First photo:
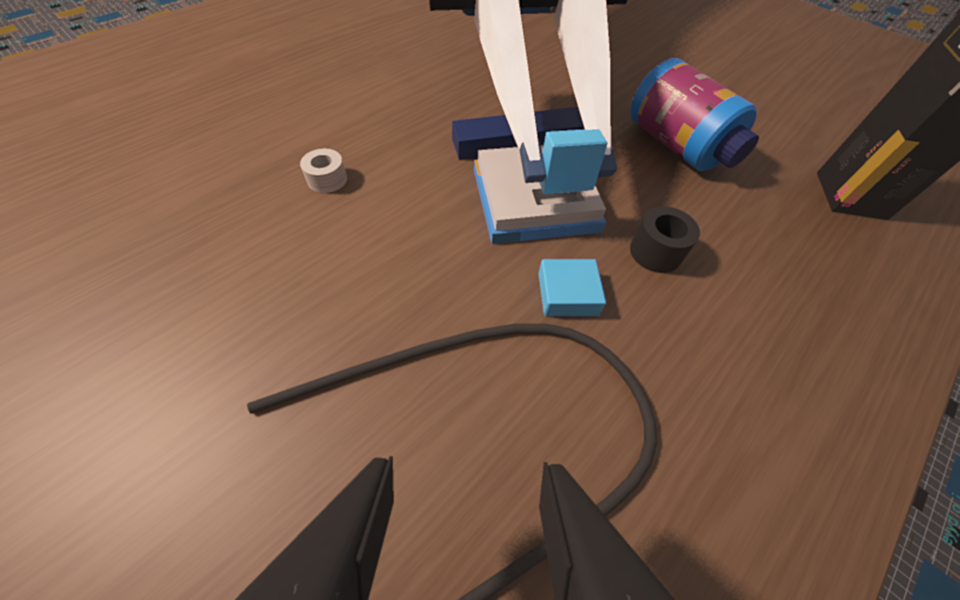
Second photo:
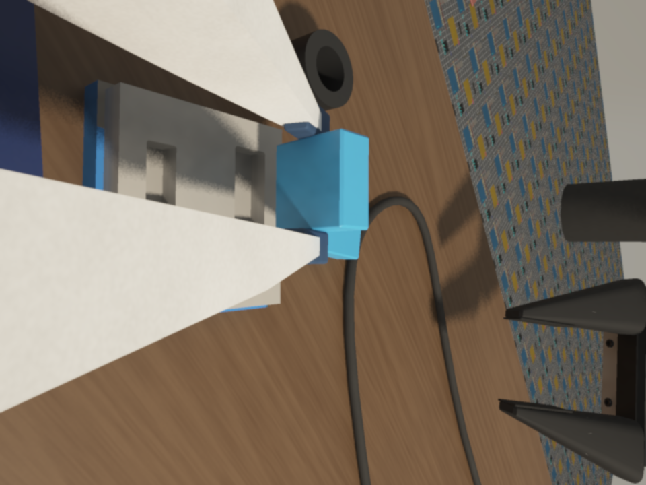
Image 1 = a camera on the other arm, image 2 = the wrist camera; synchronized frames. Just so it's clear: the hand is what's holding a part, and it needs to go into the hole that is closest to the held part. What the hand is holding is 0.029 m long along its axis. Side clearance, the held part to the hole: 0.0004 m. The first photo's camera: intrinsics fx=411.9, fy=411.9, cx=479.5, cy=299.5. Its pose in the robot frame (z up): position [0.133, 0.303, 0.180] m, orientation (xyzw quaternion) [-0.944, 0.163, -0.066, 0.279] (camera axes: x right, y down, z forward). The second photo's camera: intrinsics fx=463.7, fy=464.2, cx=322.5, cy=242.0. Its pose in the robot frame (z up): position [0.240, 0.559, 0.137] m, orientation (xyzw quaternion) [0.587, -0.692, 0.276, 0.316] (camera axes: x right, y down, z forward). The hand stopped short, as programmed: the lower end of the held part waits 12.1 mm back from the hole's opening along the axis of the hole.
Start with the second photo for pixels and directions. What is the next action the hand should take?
Swing the part's back end 4° further from the camera, pivoting on its leading end. Shift the part 1.3 mm toward the top of the picture and 6.1 mm nearer to the camera. Then slide it straight in.
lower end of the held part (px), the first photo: (565, 185)
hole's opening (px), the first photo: (558, 195)
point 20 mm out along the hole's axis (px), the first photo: (565, 166)
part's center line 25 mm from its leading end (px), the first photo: (575, 144)
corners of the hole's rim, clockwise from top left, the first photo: (531, 189), (578, 185), (585, 200), (536, 205)
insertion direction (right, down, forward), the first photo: [-0.03, 0.55, 0.84]
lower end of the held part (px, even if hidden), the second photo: (289, 190)
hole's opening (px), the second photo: (250, 191)
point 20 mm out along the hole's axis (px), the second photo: (293, 185)
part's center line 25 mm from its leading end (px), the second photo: (345, 181)
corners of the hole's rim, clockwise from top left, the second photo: (235, 145), (265, 152), (264, 234), (234, 232)
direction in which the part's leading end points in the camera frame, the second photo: [-0.72, 0.02, 0.70]
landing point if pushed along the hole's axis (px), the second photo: (264, 193)
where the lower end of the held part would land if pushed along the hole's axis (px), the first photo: (561, 202)

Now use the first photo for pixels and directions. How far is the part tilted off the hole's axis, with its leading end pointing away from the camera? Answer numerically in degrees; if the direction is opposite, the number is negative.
-4
